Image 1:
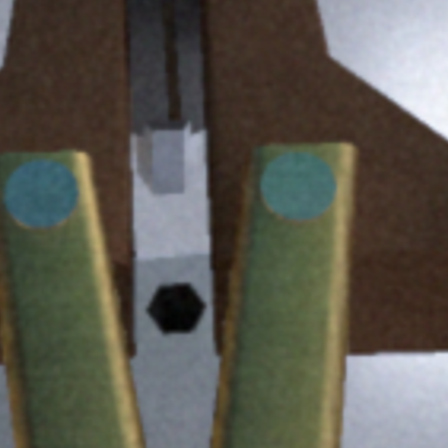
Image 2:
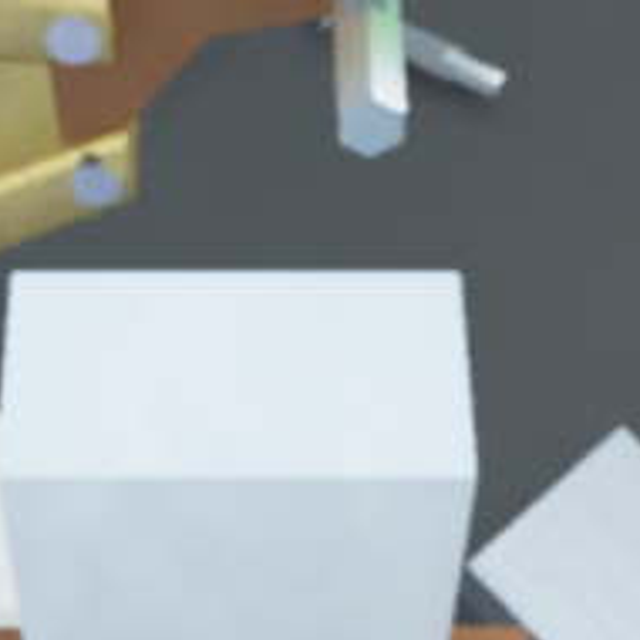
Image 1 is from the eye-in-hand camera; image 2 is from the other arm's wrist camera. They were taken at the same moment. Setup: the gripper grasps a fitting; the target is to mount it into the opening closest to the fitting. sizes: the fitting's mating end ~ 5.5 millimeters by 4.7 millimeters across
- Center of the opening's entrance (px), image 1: (176,308)
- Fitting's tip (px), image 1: (166,171)
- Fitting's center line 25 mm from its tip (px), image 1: (166,32)
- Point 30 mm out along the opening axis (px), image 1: (172,183)
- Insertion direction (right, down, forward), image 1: [0.04, 0.50, 0.87]
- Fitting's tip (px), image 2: (371,127)
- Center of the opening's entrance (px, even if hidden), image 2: (341,401)
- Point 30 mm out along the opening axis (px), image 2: (329,89)
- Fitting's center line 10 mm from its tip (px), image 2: (366,35)
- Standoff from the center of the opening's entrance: 26.4 mm
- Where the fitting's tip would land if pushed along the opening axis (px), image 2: (386,404)
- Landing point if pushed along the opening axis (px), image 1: (170,282)
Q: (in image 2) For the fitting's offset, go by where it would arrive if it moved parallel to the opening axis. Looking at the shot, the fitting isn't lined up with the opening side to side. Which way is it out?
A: Right
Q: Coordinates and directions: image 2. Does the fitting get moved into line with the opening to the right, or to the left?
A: left
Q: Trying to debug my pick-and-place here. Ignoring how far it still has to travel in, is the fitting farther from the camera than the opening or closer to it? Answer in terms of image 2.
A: Farther
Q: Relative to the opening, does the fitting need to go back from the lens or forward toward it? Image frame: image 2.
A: Forward toward the lens, 0.6 mm.
